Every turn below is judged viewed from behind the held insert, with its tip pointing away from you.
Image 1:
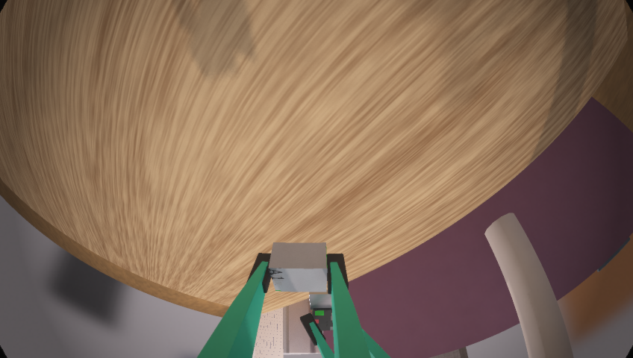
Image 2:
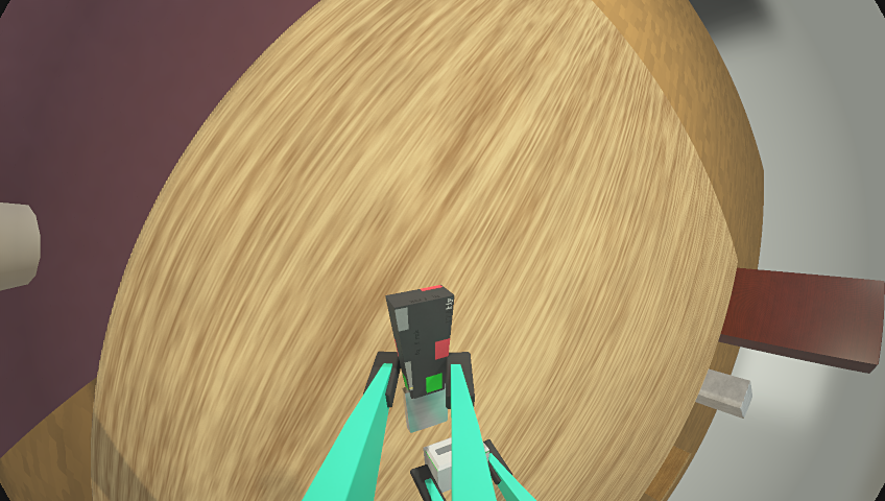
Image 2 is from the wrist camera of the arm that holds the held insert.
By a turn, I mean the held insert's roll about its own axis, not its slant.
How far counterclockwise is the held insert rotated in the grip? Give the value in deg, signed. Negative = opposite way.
27
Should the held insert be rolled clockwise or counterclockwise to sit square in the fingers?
Clockwise
